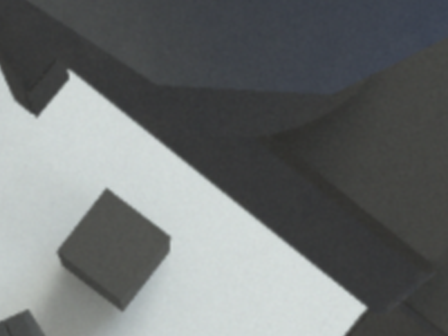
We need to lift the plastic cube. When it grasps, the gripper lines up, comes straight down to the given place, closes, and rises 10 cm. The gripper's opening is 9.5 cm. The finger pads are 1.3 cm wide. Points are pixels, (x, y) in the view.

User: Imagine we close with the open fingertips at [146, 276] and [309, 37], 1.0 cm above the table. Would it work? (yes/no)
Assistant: no
